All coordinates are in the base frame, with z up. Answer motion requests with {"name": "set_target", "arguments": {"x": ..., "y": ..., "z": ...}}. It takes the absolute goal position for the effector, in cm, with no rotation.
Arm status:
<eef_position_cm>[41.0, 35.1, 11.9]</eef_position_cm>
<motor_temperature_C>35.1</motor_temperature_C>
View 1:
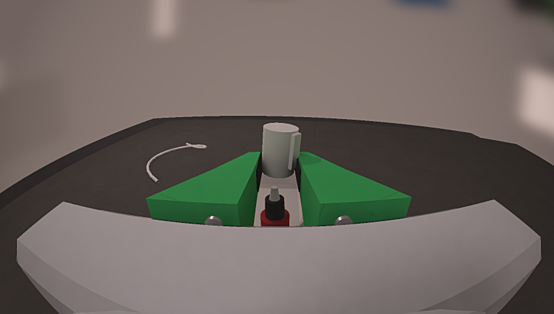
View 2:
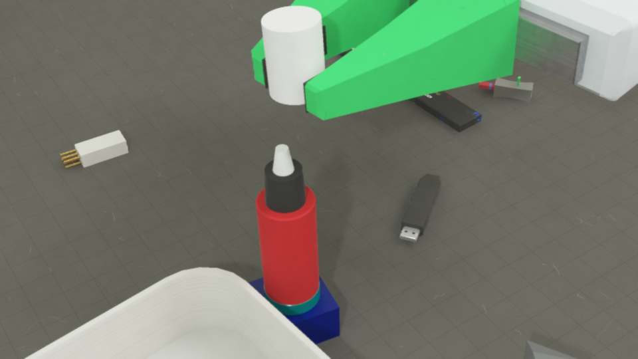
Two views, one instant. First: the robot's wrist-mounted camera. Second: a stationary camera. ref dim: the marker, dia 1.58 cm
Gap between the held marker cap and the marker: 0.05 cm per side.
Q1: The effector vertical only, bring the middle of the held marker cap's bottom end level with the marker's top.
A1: {"name": "set_target", "arguments": {"x": 41.0, "y": 35.1, "z": 10.1}}
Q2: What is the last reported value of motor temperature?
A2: 35.1 C
